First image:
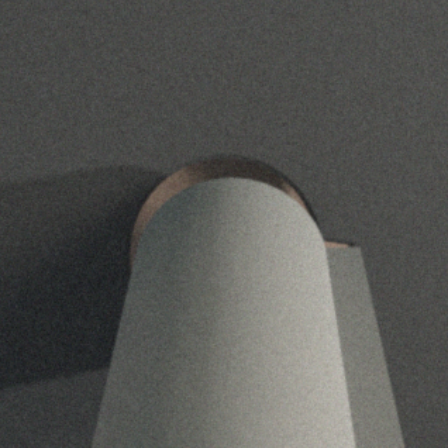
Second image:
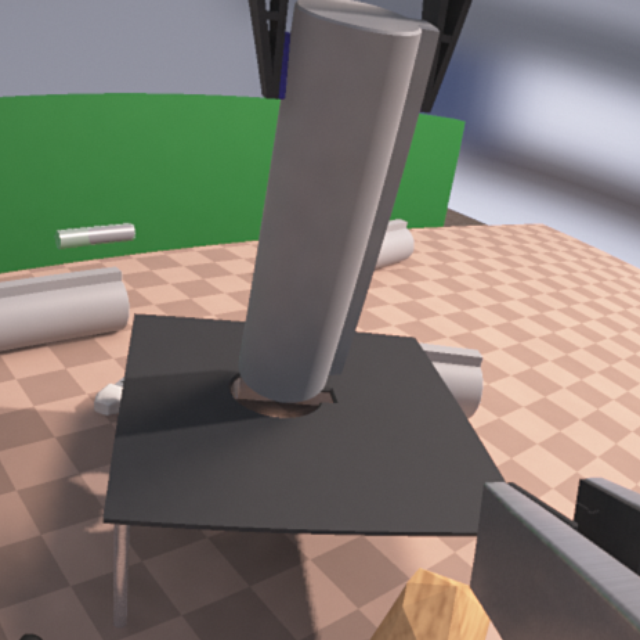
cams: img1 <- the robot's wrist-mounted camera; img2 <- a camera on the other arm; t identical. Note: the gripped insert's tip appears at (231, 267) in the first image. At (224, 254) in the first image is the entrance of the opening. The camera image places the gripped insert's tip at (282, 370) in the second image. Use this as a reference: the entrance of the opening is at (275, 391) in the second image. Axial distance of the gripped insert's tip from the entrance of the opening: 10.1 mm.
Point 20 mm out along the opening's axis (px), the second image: (283, 348)

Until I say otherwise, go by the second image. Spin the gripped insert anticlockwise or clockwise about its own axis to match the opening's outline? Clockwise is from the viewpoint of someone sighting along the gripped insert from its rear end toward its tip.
Clockwise

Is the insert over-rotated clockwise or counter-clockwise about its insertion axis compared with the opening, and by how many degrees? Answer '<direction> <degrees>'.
counter-clockwise 9
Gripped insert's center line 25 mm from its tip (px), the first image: (229, 337)

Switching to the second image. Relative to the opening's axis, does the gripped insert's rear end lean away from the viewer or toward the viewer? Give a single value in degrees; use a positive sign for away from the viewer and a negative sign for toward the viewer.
-16

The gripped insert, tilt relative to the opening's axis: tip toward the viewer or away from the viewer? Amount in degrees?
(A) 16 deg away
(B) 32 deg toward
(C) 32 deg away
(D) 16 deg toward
A

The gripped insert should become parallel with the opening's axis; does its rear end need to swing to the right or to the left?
Left

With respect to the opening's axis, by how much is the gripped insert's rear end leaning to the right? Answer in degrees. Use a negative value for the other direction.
2
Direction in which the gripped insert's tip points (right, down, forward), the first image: [0.02, -0.17, 0.99]

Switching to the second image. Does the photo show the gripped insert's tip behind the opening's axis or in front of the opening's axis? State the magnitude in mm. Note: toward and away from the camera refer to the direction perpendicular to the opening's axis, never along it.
0 mm
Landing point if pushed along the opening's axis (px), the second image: (278, 391)
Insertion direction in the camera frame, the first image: [-0.04, 0.10, 0.99]
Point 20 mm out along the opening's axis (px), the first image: (228, 274)
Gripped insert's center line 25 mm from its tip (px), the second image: (293, 323)
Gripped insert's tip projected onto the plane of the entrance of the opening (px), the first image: (229, 257)

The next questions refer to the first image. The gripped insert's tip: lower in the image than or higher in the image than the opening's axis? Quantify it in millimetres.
1 mm lower

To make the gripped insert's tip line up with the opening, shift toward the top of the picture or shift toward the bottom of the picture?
Up

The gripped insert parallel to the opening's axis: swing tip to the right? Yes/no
No

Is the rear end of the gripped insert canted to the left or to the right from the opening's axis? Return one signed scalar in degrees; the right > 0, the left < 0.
-3
